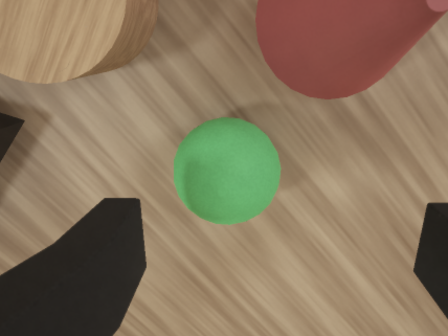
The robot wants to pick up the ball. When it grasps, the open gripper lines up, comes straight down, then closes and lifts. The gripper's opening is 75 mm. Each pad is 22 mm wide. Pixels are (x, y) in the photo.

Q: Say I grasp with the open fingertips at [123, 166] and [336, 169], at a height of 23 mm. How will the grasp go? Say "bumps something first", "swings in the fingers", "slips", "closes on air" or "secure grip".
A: secure grip
